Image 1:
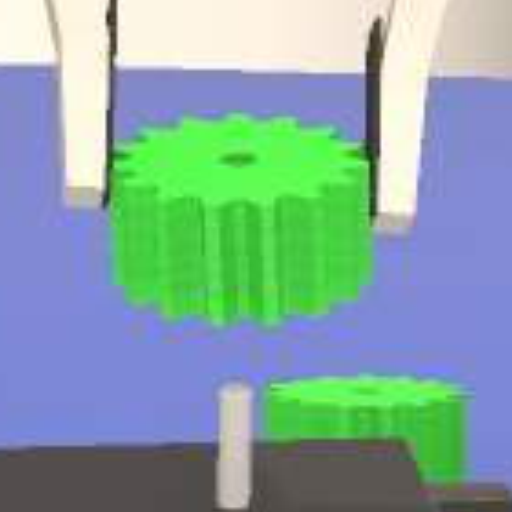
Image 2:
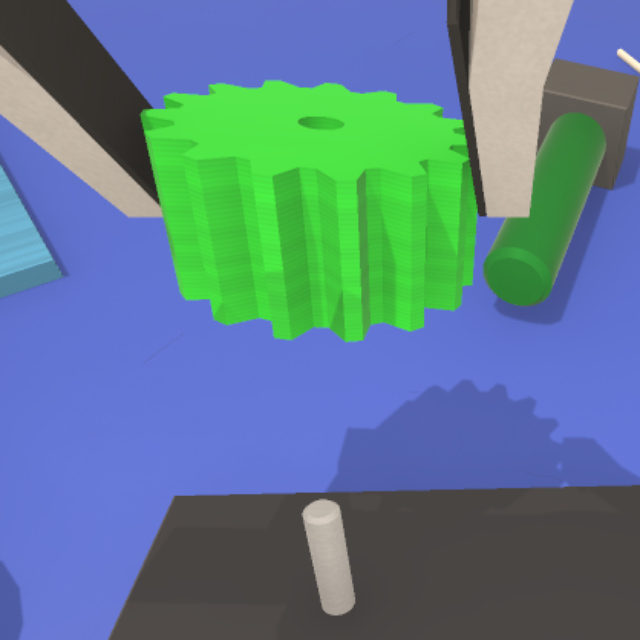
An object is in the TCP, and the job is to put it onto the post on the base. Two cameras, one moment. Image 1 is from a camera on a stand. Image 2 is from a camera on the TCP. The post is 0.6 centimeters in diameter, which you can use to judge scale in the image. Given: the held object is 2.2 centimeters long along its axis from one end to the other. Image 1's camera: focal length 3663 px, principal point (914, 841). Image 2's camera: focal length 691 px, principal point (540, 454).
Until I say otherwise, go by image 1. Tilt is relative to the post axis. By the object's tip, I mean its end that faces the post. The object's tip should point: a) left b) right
a
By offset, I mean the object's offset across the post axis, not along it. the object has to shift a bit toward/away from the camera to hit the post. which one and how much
away, 22 mm
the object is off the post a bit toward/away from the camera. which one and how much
toward, 22 mm
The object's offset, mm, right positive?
1 mm
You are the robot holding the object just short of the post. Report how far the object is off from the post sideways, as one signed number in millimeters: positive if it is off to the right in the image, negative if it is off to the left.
+1 mm
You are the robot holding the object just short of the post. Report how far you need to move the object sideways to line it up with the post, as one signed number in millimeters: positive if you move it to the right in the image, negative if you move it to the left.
-1 mm
